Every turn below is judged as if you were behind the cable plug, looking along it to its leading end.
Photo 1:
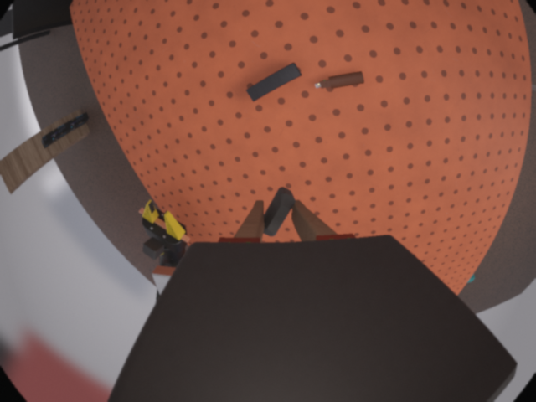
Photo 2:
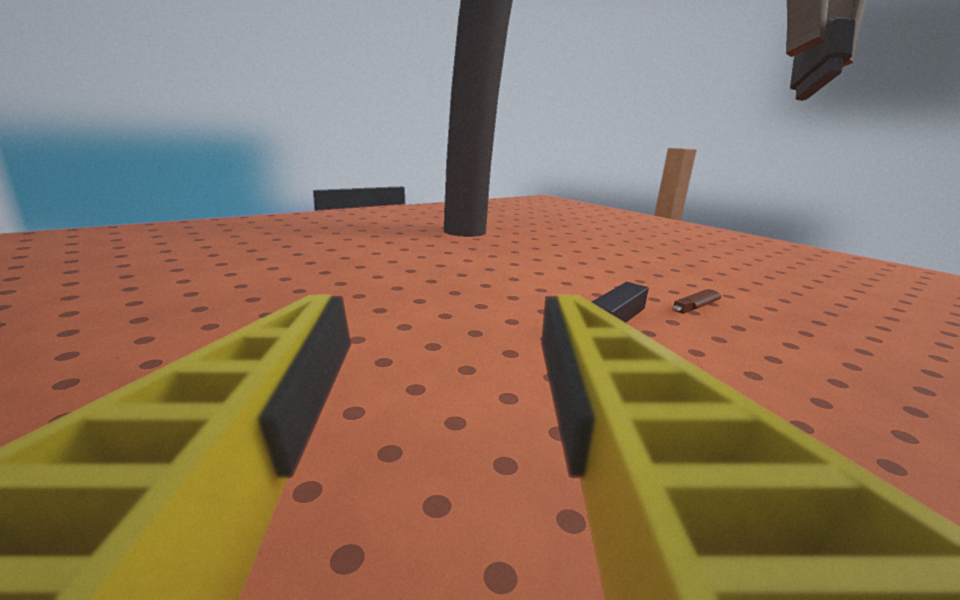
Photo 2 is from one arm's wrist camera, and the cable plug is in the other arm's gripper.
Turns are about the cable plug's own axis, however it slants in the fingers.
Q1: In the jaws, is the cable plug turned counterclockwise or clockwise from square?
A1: clockwise
